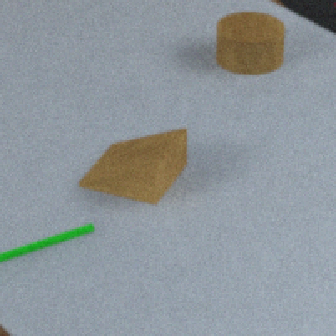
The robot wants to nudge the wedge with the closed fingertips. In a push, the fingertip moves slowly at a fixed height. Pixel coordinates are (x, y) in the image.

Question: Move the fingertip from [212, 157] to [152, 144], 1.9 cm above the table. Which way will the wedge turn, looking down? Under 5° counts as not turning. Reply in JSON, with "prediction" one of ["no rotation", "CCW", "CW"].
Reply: {"prediction": "CCW"}
